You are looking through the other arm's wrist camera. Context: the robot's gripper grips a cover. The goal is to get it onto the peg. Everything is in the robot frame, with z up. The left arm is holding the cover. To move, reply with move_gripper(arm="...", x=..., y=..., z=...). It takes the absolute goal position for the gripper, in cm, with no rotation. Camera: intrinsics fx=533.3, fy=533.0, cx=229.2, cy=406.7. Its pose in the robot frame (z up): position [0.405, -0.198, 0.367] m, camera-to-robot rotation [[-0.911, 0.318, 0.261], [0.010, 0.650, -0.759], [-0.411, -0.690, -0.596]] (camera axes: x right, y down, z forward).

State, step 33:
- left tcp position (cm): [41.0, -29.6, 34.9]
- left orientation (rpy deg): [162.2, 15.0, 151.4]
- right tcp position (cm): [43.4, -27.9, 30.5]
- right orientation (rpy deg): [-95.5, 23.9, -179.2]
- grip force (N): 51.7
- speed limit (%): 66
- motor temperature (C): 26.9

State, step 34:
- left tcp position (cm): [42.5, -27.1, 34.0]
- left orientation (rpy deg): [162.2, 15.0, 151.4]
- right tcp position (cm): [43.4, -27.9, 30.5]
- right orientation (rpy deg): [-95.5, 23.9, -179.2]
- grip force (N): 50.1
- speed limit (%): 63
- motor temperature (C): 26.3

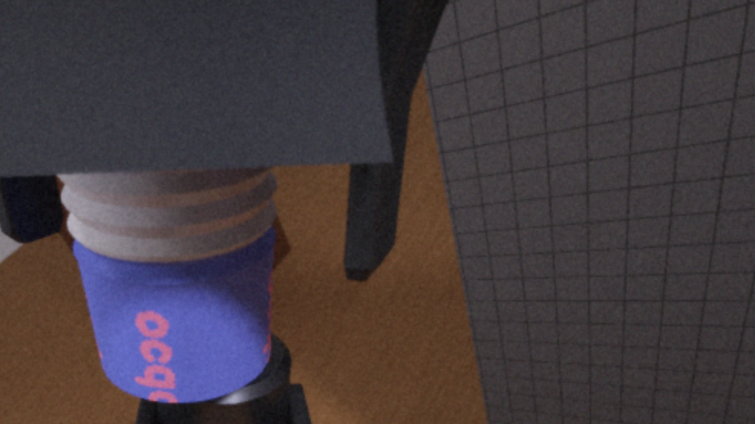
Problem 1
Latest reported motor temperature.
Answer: 26.3 C

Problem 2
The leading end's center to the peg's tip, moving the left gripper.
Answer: move_gripper(arm="left", x=42.0, y=-27.1, z=33.7)
